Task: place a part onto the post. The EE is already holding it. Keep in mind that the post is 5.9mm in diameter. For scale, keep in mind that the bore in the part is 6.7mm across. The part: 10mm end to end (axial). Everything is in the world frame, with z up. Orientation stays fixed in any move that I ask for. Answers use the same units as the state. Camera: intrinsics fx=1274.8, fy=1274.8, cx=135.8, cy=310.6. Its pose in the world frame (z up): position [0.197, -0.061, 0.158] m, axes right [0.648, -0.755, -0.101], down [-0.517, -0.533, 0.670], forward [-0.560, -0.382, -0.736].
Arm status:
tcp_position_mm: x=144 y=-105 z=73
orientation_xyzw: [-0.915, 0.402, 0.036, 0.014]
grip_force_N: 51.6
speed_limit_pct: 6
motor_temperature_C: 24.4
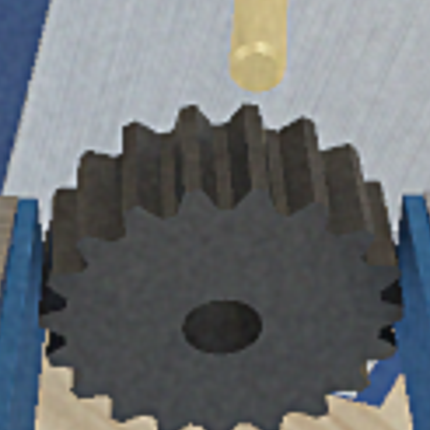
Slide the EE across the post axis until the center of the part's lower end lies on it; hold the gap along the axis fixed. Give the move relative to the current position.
x=3 y=-1 z=0
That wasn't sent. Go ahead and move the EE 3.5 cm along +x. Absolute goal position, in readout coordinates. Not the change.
x=179 y=-105 z=73
